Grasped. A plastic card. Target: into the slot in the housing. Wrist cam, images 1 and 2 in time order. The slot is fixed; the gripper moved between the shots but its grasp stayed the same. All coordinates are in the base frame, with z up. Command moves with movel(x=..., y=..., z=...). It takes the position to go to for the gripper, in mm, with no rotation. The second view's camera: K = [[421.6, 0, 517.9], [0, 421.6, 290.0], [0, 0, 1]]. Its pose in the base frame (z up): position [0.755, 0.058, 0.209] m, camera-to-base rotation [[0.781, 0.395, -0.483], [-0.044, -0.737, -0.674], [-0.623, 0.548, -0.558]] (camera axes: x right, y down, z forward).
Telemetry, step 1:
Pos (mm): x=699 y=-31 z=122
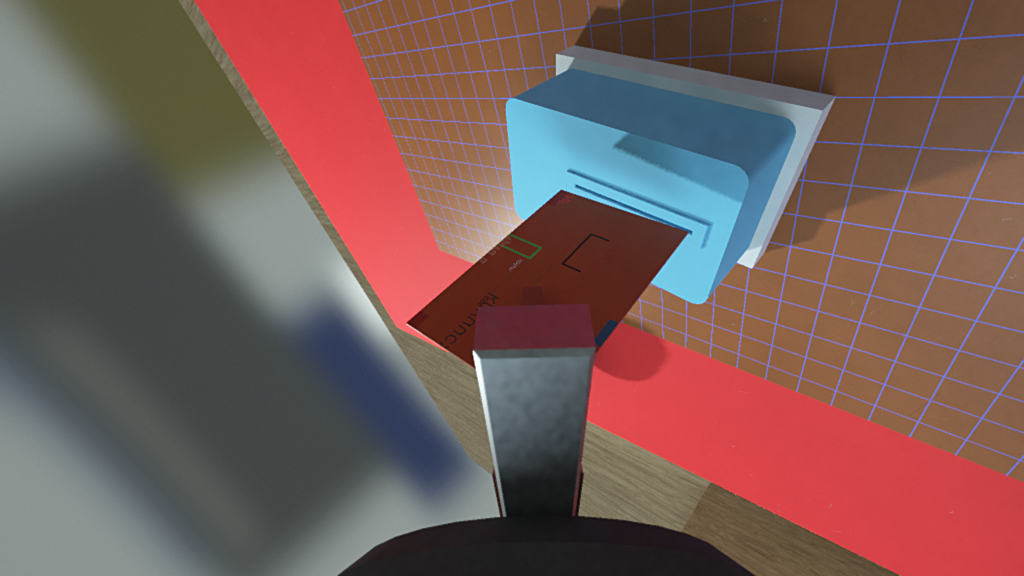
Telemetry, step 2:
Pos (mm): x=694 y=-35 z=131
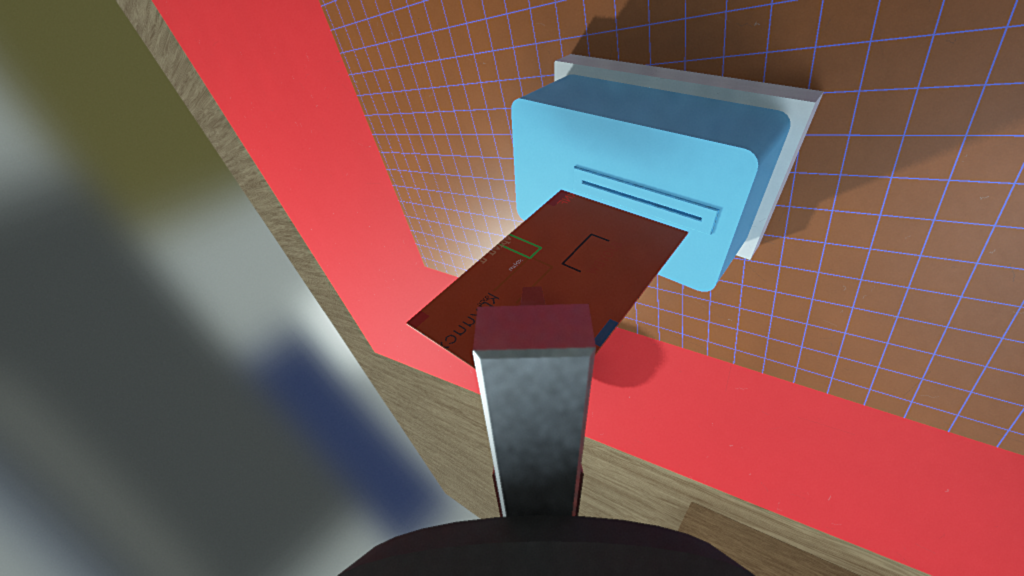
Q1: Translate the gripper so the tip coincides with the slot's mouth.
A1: movel(x=692, y=-40, z=112)
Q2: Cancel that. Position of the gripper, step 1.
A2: x=699 y=-31 z=122
